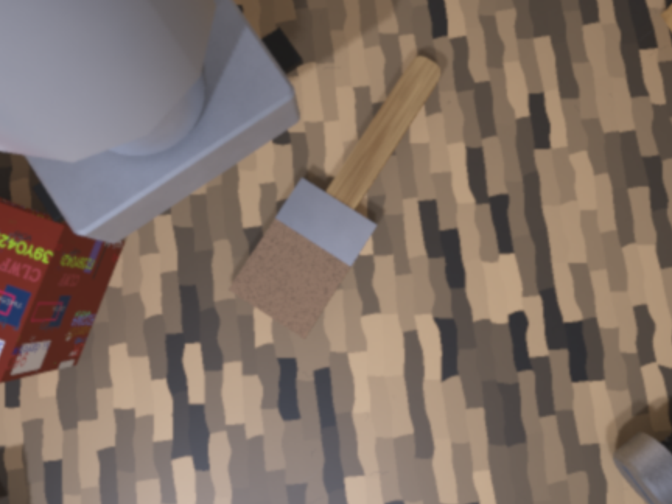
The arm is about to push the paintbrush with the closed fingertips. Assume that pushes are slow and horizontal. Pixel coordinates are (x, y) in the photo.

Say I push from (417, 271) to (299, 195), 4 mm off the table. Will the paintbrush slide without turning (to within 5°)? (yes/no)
no
